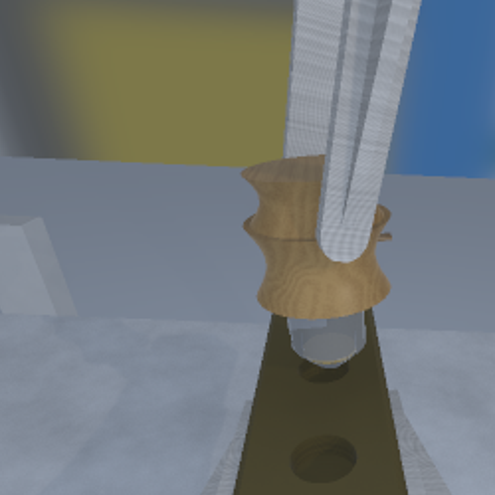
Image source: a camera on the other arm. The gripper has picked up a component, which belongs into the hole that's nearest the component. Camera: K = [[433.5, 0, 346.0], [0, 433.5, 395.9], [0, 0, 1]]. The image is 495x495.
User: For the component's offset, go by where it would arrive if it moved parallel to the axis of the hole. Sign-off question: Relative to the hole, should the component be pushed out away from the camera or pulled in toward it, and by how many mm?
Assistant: Out away from the camera, 3.1 mm

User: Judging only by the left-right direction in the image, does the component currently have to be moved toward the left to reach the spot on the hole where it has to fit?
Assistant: Yes

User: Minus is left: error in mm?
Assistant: 2.5 mm
